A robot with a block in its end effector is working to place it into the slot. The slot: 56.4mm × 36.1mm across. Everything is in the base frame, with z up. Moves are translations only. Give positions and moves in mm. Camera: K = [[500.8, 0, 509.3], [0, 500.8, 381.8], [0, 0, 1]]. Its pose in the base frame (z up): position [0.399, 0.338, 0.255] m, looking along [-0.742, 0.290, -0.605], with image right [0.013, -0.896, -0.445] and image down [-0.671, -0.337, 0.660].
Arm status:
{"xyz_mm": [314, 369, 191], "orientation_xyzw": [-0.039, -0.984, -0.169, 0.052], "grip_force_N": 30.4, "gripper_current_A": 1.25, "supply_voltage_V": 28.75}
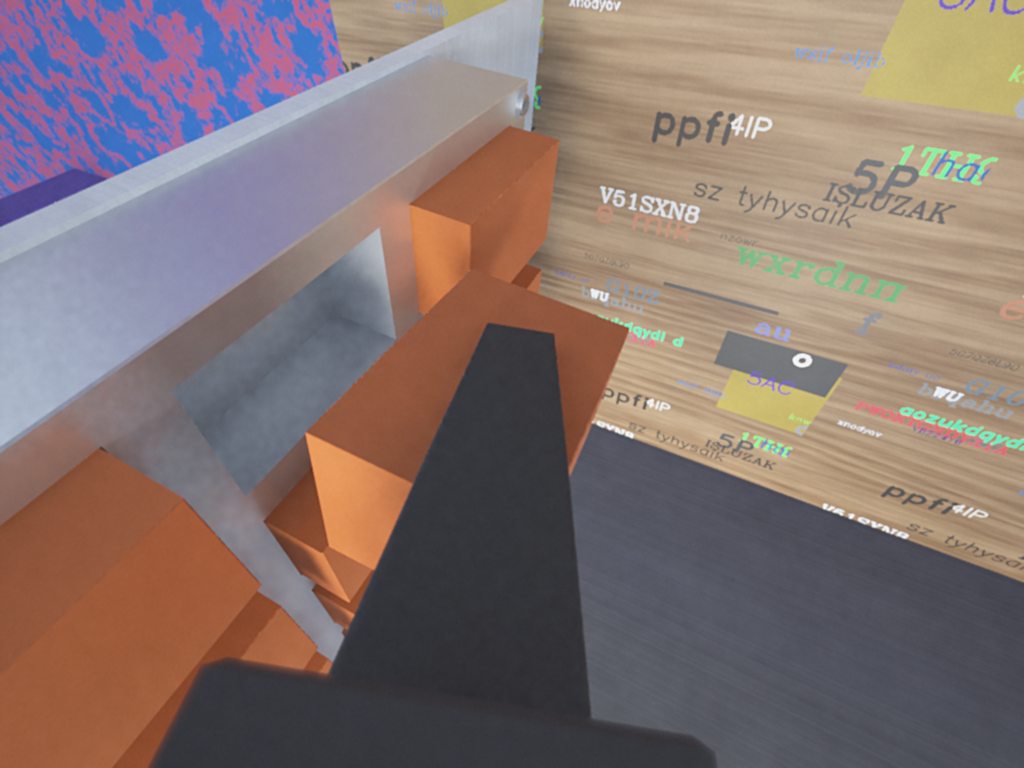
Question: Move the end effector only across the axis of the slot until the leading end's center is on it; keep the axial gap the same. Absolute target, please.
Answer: [314, 369, 191]
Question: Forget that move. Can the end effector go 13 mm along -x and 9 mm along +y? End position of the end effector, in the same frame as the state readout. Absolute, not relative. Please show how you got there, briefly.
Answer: Now at [314, 369, 191]
Move by [-13, 9, 0]
x: 314 - 13 = 301
y: 369 + 9 = 378
z: 191 + 0 = 191
Answer: [301, 378, 191]
